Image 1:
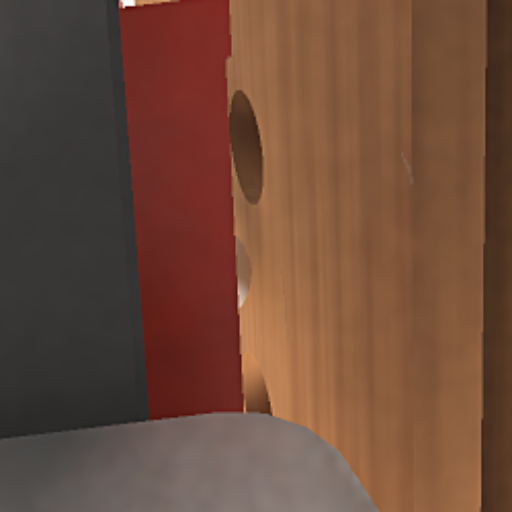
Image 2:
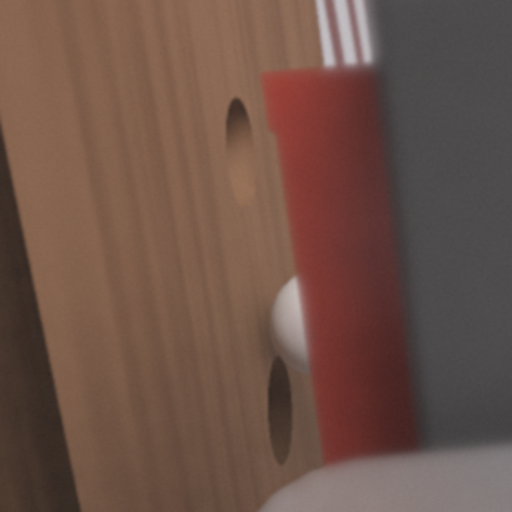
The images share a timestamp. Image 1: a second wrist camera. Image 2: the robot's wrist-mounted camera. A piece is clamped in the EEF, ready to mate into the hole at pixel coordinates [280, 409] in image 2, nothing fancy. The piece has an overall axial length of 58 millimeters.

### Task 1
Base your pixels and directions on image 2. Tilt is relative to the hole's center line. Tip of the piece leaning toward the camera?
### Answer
Yes
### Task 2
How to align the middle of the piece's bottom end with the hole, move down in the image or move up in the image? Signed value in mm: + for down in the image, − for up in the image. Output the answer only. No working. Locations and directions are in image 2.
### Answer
9.1
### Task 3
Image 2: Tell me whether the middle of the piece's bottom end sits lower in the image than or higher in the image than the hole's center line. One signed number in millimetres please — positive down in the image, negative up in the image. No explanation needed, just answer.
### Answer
-9.1
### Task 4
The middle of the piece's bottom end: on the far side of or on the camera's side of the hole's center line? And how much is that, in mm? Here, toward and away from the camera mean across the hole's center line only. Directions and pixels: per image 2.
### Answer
Camera's side, 8.4 mm
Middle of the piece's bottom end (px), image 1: (248, 266)
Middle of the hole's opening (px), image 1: (245, 147)
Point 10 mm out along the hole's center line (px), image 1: (151, 158)
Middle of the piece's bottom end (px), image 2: (270, 326)
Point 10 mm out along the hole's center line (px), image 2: (368, 400)
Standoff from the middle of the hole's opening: 1.2 mm
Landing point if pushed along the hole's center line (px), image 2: (259, 327)
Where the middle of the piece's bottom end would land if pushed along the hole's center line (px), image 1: (260, 265)
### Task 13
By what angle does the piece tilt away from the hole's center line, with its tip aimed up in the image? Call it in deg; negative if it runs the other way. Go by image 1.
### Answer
-1
